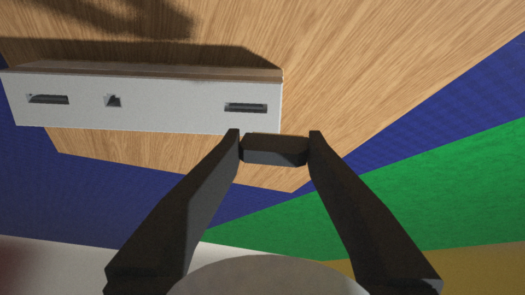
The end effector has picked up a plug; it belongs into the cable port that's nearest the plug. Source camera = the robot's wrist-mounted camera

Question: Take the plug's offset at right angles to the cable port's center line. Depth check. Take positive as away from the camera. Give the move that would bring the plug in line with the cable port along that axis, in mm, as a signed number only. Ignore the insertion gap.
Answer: -2.4
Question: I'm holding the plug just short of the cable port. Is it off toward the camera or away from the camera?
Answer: It's off away from the camera.
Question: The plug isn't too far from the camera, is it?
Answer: Yes, it is.
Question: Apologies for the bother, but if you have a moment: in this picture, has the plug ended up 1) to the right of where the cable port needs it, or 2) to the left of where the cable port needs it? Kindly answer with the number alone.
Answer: 1
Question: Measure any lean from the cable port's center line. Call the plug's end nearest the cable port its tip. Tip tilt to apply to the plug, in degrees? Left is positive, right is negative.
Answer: +7.8°
